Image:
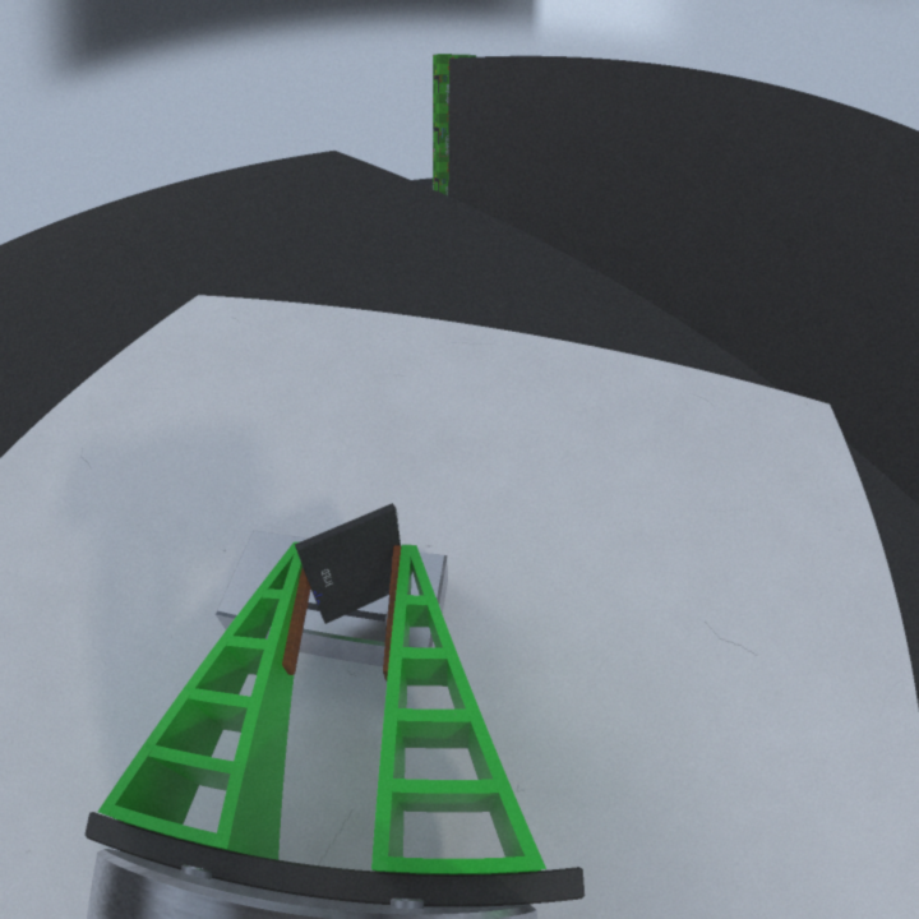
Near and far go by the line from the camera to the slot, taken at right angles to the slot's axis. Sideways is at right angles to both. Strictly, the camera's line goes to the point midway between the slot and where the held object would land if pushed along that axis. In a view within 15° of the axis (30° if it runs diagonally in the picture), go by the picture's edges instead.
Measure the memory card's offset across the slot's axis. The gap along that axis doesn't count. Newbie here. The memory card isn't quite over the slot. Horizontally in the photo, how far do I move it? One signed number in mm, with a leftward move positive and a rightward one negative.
+6.3 mm
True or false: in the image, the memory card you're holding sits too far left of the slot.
False
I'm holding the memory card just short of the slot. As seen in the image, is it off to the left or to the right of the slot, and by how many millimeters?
To the right, 6.3 mm
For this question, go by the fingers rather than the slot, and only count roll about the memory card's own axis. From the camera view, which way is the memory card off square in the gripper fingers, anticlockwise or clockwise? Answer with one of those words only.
anticlockwise
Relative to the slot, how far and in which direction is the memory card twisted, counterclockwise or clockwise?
It's twisted 39° counterclockwise.
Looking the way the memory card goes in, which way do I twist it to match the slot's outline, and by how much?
Clockwise, 39°
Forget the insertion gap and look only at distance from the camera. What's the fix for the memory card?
Move it away from the camera.
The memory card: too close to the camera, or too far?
Too close
